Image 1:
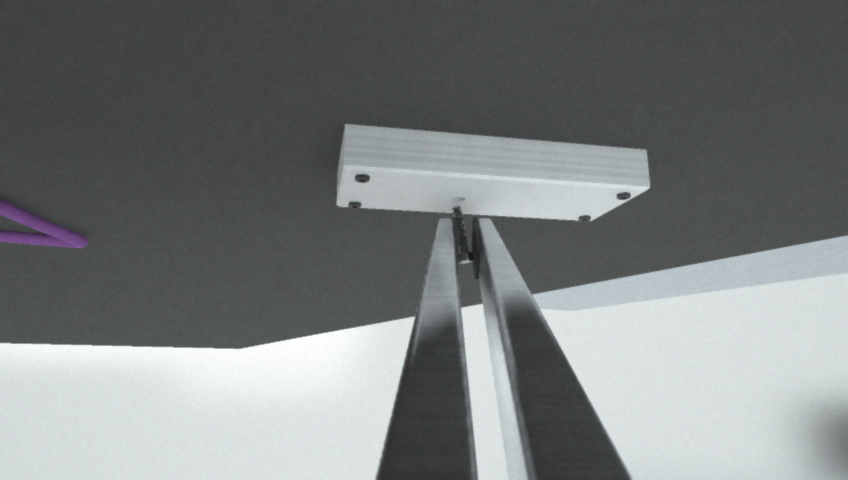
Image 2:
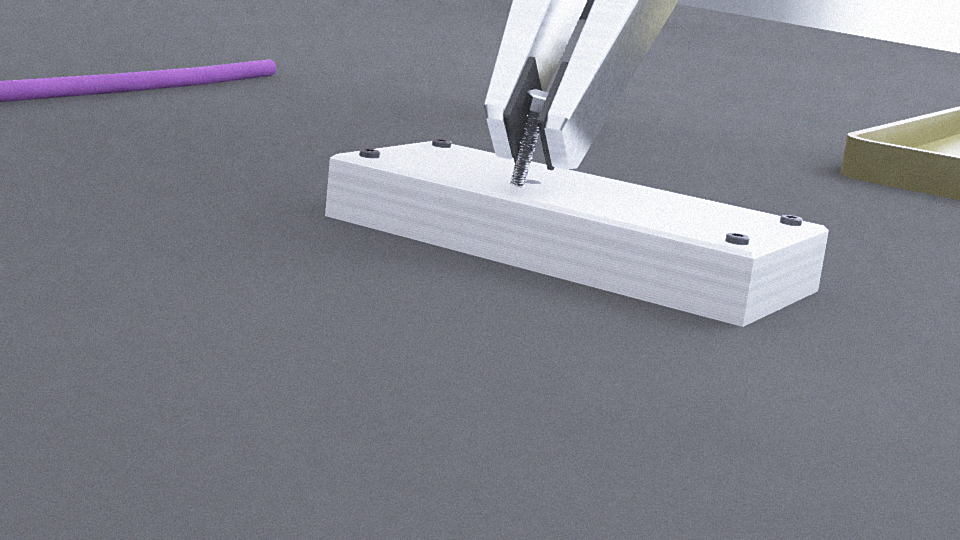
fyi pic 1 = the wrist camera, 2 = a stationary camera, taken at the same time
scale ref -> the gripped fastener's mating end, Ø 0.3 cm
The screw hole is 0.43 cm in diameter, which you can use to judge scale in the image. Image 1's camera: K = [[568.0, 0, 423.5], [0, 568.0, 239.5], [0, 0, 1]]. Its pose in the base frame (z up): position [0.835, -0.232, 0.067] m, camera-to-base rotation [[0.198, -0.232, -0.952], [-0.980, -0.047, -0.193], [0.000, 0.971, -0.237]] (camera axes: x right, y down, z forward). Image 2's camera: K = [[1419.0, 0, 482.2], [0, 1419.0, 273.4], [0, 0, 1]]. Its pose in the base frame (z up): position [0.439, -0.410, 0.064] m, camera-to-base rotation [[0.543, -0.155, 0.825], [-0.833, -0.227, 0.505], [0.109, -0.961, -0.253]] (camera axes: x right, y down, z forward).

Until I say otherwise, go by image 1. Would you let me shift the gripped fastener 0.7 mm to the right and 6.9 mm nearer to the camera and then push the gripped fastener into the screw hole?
Not yet. Swing the gripped fastener's rear end 10° to the left and 5° nearer to the camera, pivoting on its tip. Then make that move, and slide it straight in.
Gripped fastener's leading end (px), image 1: (456, 207)
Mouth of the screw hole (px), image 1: (458, 199)
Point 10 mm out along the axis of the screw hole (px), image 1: (458, 230)
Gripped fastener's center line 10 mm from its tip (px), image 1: (462, 237)
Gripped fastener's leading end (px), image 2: (517, 184)
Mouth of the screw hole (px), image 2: (530, 181)
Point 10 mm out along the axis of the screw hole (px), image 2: (536, 130)
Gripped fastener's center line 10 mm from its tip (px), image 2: (530, 134)
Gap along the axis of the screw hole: 0.4 mm
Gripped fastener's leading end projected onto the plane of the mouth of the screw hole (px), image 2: (516, 186)
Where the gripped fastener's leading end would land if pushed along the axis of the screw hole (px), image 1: (456, 205)
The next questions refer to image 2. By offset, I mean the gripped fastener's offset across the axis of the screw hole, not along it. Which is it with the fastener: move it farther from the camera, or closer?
Move it farther from the camera, 6.5 mm.
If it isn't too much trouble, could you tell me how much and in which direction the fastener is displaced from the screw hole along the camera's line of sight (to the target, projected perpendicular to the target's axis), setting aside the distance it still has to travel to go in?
6.5 mm toward the camera
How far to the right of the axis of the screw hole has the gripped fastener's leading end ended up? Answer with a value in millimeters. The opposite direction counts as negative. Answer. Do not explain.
-2.5
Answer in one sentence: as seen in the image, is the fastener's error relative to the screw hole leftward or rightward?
Its error is leftward.
